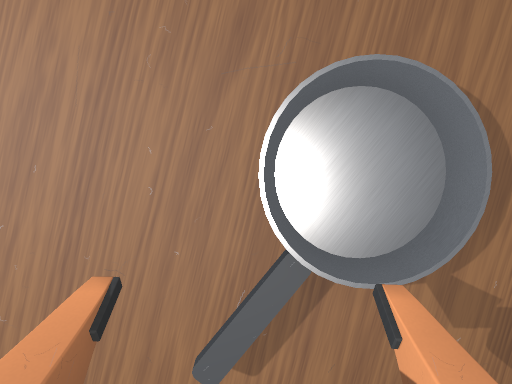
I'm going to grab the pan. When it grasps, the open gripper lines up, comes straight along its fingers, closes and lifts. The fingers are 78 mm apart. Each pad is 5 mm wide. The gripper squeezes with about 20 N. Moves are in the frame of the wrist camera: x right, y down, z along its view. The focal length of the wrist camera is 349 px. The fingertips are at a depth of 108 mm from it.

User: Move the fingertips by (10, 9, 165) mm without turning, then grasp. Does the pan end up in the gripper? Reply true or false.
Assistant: false

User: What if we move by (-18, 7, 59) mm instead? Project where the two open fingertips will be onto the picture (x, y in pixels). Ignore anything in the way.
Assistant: (132, 263) and (295, 268)

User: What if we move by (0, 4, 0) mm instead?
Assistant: (121, 294) and (373, 301)

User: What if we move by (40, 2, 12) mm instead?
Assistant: (252, 278) and (477, 284)

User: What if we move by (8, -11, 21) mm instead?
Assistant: (165, 237) and (376, 243)

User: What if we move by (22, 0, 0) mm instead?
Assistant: (193, 281) and (445, 287)

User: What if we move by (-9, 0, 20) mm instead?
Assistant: (118, 267) and (331, 273)
